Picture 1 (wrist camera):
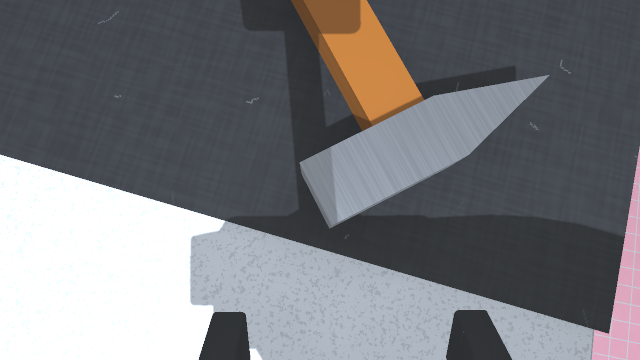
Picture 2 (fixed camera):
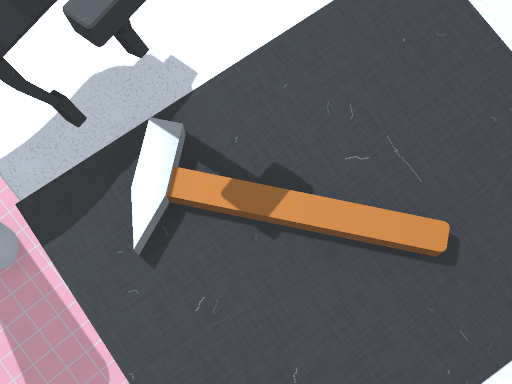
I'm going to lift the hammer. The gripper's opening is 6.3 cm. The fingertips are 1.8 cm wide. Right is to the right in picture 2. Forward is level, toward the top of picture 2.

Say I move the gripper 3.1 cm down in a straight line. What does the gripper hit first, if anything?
Nothing
